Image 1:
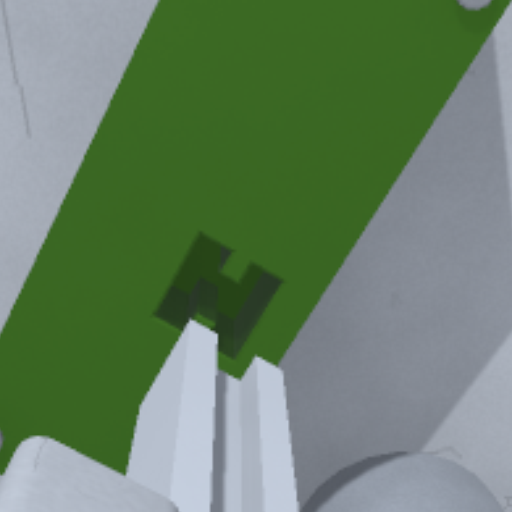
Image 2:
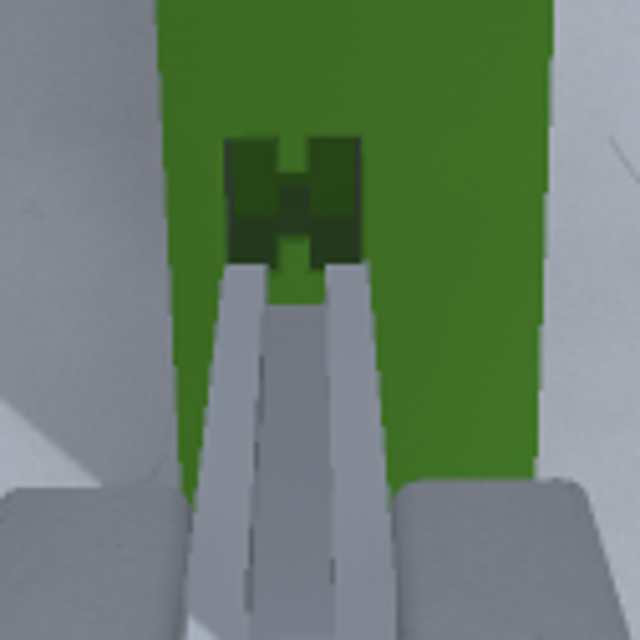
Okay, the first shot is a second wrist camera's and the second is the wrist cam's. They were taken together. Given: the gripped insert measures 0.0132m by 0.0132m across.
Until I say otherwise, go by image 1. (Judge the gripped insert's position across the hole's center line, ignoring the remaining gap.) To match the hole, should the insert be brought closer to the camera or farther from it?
Farther
